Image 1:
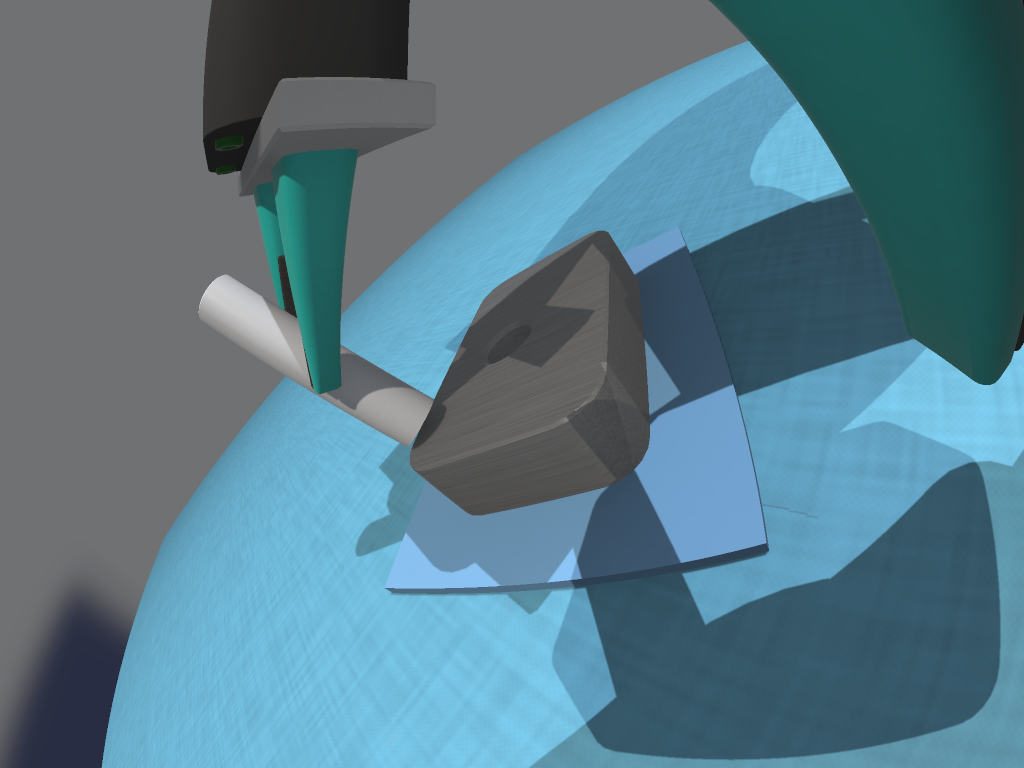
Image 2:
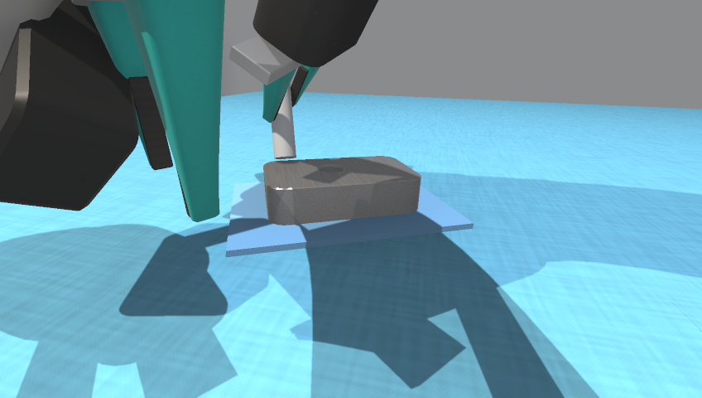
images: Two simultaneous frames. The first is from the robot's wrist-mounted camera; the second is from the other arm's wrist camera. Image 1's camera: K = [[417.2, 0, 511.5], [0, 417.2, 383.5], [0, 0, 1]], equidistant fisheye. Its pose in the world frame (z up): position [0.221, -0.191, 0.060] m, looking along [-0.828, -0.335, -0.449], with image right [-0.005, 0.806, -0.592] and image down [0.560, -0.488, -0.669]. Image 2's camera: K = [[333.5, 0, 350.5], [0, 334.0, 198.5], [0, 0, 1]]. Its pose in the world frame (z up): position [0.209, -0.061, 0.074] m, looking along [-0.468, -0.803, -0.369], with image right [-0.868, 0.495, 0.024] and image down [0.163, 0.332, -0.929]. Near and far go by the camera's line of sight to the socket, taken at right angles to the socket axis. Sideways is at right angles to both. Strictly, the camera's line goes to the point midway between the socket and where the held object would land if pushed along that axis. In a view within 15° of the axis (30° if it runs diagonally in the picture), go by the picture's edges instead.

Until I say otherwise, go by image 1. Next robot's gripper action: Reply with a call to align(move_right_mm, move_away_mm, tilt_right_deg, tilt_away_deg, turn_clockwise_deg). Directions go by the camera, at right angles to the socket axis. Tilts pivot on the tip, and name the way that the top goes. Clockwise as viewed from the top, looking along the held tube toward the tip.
align(28.4, 6.2, 16, -14, 0)
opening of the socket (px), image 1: [506, 340]
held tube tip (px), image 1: [420, 422]
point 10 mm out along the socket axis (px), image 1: [481, 311]
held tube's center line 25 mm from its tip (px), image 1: [326, 368]
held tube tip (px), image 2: [285, 157]
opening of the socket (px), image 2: [330, 168]
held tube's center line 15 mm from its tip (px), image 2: [283, 131]
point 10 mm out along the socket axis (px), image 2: [331, 150]
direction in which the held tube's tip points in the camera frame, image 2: [0.08, 1.00, 0.02]
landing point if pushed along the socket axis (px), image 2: [285, 161]
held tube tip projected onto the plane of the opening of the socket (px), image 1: [427, 429]

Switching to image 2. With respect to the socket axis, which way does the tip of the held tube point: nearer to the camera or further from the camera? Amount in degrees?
21° nearer

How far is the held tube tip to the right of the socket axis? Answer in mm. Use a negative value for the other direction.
-25.6

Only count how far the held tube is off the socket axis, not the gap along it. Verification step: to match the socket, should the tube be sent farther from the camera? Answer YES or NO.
NO
